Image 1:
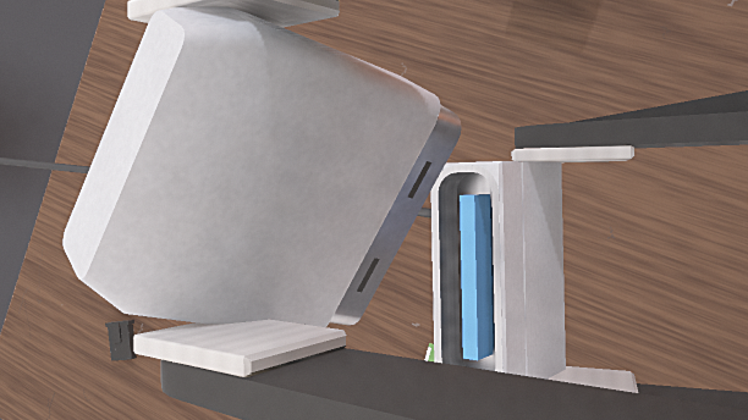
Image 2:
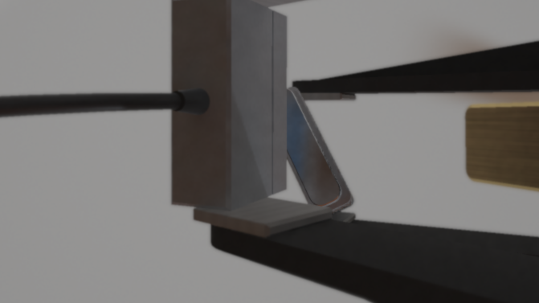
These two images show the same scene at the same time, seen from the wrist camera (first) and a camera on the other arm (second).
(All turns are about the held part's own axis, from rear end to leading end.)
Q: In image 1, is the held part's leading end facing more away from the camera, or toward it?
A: Away
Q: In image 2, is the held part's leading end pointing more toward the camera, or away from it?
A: Toward
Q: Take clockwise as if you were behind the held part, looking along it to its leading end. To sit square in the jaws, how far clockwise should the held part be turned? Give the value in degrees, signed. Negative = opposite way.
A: -28
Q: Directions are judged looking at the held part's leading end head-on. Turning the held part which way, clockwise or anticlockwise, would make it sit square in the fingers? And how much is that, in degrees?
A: Clockwise, 28°
